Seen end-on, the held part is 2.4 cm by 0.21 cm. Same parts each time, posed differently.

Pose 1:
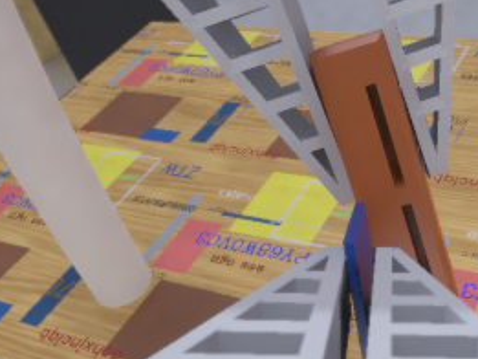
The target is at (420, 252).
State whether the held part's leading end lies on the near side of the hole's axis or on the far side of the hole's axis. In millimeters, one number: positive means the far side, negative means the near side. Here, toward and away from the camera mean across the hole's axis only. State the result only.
-1.7

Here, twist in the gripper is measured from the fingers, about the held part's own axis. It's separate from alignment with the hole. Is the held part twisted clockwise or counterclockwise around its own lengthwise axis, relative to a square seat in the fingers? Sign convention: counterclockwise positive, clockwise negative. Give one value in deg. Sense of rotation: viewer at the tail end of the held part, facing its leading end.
9

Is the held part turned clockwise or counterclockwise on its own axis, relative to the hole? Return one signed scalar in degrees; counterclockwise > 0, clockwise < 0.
-8

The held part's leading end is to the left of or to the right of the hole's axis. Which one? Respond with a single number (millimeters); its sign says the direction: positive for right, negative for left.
-12.2

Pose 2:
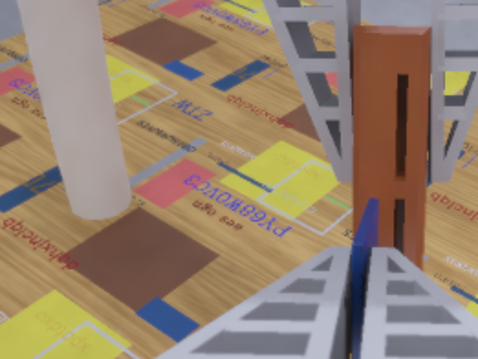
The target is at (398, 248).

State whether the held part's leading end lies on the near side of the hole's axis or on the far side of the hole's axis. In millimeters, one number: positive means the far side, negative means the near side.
-0.5

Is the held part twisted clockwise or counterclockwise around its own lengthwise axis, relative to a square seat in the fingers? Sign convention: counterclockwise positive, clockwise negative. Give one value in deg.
0

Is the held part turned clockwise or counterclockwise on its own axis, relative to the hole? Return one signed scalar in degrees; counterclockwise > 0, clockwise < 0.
0

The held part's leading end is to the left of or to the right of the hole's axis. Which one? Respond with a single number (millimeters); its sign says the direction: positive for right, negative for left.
-5.6

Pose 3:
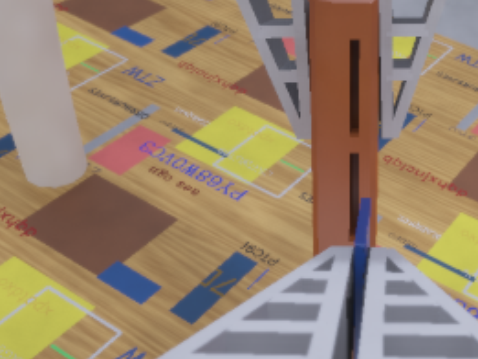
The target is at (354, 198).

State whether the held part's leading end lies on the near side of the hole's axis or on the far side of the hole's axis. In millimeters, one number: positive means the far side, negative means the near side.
3.2

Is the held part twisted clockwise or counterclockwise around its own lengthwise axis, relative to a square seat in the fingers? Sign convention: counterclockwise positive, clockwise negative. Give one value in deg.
0

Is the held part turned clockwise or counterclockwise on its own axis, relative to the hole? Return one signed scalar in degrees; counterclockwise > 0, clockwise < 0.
0

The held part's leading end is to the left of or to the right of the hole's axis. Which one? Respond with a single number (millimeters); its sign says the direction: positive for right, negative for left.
4.7

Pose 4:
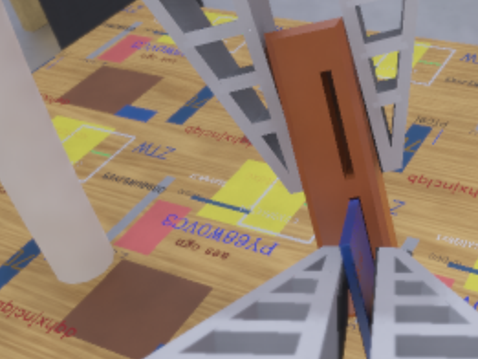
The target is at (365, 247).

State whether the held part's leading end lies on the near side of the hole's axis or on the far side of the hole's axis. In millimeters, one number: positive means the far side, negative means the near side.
0.0

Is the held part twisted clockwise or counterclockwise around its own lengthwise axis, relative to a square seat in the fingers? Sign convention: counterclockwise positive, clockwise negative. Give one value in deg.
13

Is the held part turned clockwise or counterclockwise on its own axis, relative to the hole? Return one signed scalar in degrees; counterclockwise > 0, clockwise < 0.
0

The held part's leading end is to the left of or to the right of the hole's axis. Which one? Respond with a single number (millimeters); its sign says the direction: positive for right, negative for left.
0.0

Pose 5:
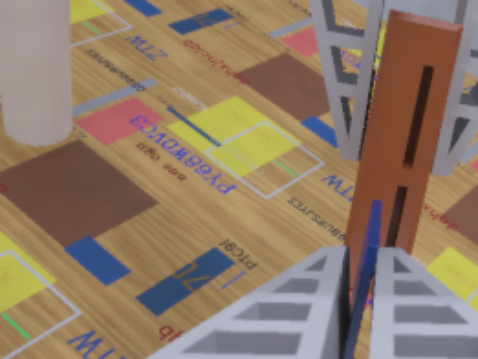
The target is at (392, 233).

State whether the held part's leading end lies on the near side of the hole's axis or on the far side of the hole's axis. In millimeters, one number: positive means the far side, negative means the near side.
0.9

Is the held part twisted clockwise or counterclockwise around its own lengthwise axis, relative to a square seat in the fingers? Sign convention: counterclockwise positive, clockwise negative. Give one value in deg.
-12

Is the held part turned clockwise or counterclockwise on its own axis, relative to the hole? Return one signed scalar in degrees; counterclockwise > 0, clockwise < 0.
-1

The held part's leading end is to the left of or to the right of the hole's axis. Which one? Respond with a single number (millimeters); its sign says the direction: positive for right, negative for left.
-5.9

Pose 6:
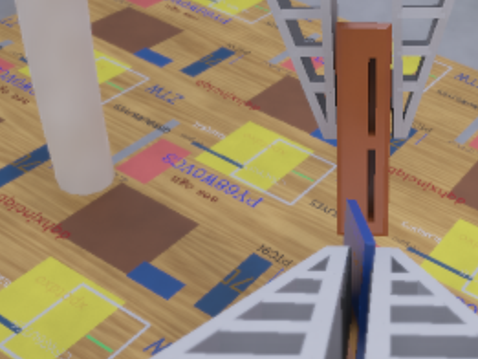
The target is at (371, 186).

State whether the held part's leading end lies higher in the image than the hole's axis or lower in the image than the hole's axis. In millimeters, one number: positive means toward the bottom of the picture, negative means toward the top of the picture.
-1.8

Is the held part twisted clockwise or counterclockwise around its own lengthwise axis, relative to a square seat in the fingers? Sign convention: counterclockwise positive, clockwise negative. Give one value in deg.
-4

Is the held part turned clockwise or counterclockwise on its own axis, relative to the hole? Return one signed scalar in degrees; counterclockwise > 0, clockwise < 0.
-4

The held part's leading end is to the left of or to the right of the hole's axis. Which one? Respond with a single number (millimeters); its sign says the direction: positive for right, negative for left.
-3.2

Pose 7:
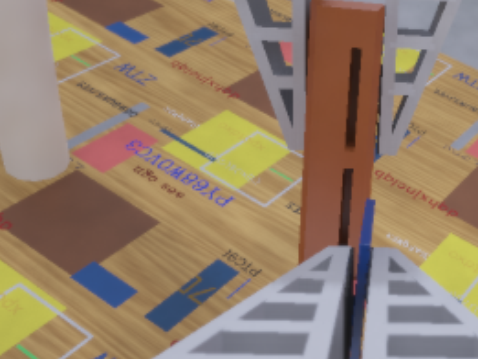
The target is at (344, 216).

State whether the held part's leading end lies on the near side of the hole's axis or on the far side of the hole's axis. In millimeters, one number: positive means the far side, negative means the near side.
2.3

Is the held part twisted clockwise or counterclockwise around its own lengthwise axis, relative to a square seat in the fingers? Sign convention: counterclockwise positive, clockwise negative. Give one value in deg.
-4

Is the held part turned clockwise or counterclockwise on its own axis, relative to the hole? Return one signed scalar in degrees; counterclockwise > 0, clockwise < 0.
-1

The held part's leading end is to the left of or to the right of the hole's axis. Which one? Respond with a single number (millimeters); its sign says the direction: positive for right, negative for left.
6.4

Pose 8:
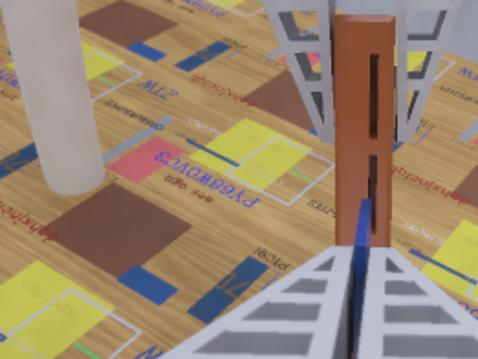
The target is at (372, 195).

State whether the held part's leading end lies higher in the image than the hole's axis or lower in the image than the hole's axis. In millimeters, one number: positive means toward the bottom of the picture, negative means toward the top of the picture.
0.0

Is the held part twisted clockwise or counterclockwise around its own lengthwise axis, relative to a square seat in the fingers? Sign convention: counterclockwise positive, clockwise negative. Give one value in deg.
0

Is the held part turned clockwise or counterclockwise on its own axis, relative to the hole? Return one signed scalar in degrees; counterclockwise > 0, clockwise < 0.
0

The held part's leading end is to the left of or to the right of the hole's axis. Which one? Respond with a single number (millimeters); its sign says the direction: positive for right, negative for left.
0.0
